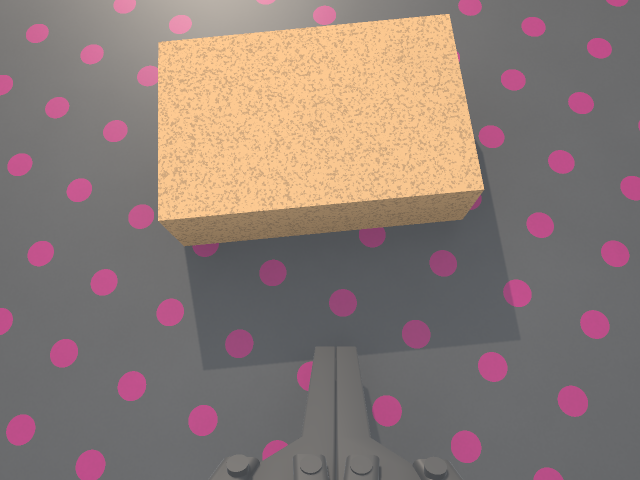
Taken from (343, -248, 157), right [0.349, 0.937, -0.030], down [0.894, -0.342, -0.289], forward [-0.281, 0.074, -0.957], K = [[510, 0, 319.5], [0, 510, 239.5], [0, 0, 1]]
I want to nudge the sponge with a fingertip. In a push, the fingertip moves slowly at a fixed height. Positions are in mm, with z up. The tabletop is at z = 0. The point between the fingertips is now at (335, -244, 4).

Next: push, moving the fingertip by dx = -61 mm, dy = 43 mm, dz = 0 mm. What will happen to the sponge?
It slides, and turns counterclockwise by about 30° (seen from above).
